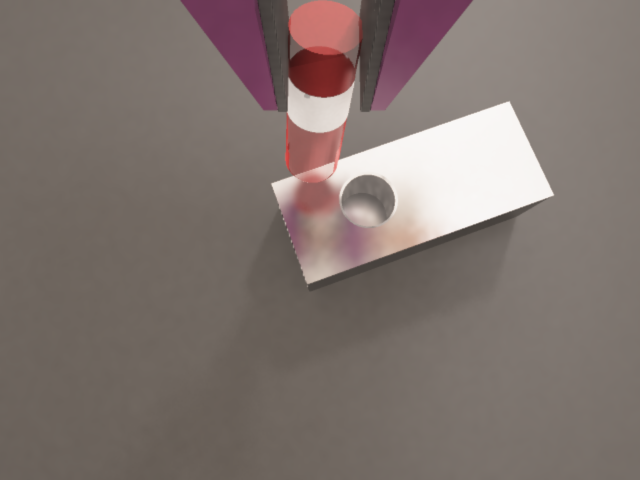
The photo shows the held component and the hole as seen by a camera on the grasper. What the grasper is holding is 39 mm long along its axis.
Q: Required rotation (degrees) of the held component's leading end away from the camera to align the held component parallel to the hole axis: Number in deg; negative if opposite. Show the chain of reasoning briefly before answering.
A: Leading end at [311, 162]
30 mm back along its center line: [322, 66]
If it were straight, that would be at [308, 101]
The difference has a component of 39.3 px away from the camera
At about 5.23 px/mm, that's 39.3 / 5.23 = 7.5 mm
Its back end leans asin(7.5 / 30) = 14° that way, so its leading end points towards the camera
=> 14

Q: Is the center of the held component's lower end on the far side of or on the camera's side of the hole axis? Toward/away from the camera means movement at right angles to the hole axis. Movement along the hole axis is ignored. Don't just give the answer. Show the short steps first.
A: Leading end at [311, 162], hole at [368, 199]
Gap along the axis ≈ 12.6 mm
Pushed straight in, it lands at [312, 179]
Its miss has a component of 11.9 px away from the camera
Scale that way ≈ 3.67 px/mm
Offset = 11.9 / 3.67 = 3.2 mm
=> Far side

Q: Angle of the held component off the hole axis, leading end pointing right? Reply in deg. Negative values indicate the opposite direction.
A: -2
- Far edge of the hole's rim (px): [371, 174]
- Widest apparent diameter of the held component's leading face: 47 px
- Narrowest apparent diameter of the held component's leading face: 39 px
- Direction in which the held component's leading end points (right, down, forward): [-0.08, 0.42, 0.90]
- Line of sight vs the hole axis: 17°
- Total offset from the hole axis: 15.6 mm
